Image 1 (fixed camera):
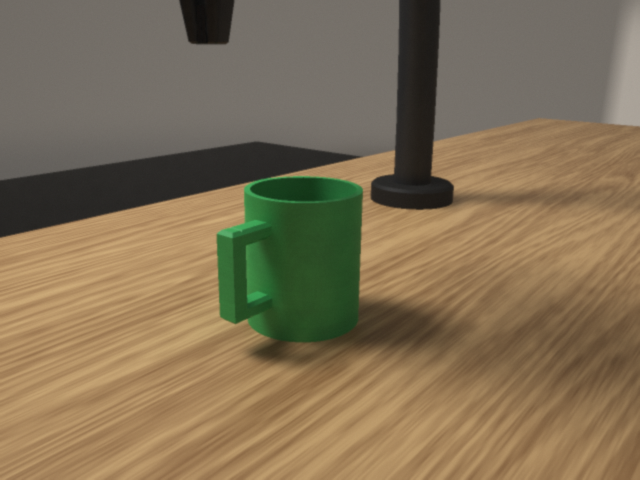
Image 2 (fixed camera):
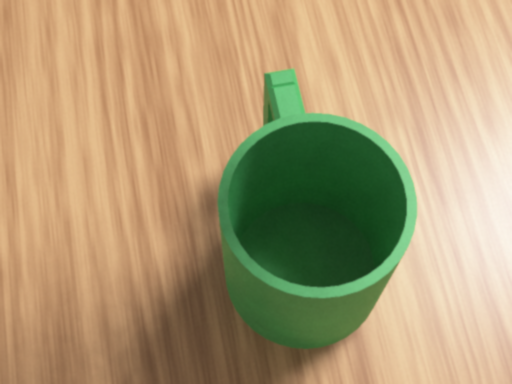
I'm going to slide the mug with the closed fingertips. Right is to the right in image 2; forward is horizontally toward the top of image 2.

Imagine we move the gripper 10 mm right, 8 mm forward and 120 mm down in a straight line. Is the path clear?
Yes.
